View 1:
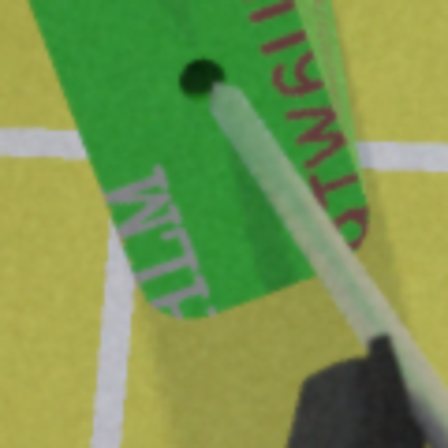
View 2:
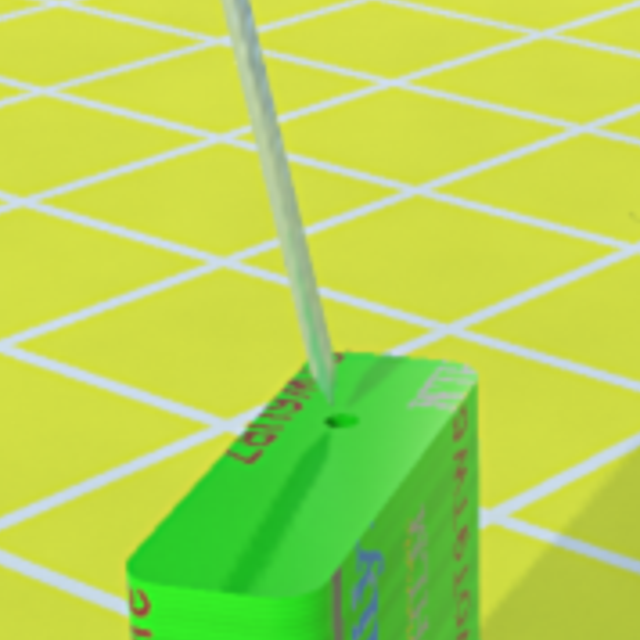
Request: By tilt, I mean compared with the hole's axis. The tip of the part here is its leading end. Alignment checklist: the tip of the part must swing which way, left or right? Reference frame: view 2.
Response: left
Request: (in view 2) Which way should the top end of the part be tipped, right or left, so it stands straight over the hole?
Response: It should be tipped right.
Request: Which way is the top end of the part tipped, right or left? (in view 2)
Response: It's tipped left.
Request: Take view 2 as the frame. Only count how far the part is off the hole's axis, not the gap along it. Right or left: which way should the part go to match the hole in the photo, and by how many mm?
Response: Right, 0.7 mm
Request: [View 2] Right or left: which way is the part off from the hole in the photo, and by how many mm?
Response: Left, 0.7 mm
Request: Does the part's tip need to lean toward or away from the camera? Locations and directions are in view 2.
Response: It needs to lean away from the camera.
